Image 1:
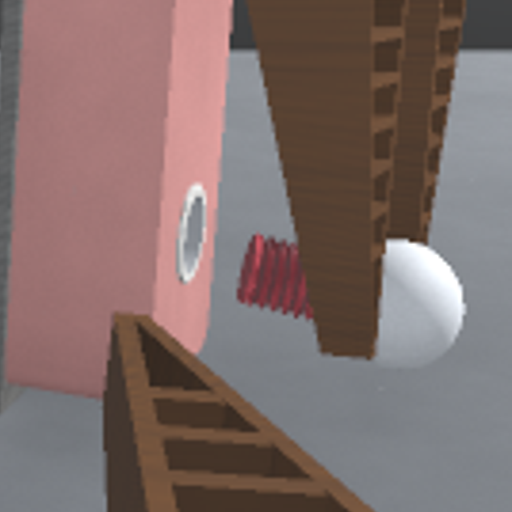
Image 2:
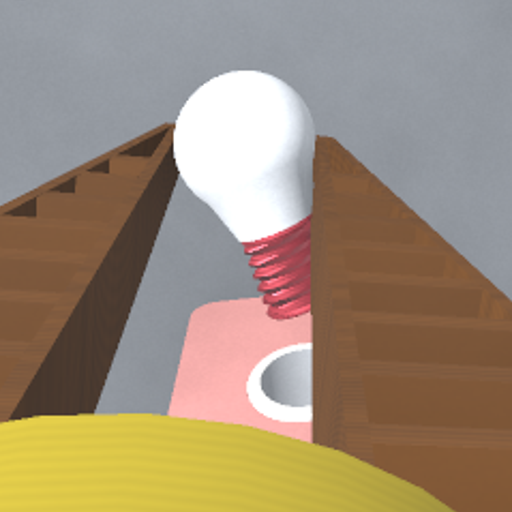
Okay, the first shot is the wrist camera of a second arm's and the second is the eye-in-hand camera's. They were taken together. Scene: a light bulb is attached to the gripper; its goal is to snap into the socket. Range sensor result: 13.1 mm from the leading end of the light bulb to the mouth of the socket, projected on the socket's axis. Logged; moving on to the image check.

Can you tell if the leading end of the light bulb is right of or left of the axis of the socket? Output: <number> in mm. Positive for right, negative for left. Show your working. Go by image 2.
Leading end at [305, 299], socket at [304, 376]
Gap along the axis ≈ 13.1 mm
Pushed straight in, it lands at [309, 357]
Its miss has a component of 6.1 px right
Scale that way ≈ 4.84 px/mm
Offset = 6.1 / 4.84 = 1.3 mm
Answer: 1.3

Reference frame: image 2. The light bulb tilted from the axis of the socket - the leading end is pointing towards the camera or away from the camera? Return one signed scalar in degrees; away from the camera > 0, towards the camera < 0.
-11

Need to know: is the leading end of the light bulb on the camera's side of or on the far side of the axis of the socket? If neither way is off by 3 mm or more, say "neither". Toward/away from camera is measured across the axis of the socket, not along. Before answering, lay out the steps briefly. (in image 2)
Image 2: leading end at [305, 299], socket at [304, 376]
Image 1: leading end at [246, 267], socket at [194, 234]
Let g be the gap along the axis, d the offset away from image 2's camera, and s the offset to the right in image 2
s ≈ 1.3 mm
In image 2 it looks 14.1 mm out along the axis: 0.82 g + 0.57 d = 14.1
In image 1 it looks 5.9 mm across the axis (down is positive): 0.97 d + 0.26 s = 5.9
Solving: g = 13.2 mm, d = 5.7 mm
Answer: Far side

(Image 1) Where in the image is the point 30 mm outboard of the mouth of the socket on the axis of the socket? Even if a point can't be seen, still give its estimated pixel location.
[323, 252]

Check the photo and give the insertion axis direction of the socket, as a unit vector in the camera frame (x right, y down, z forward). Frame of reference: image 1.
[-0.96, -0.11, 0.27]

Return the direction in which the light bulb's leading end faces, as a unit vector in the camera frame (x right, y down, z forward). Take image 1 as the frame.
[-0.97, -0.25, -0.06]

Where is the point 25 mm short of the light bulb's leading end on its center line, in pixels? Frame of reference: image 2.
[263, 187]

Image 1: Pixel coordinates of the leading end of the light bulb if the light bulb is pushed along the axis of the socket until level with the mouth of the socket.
[190, 259]
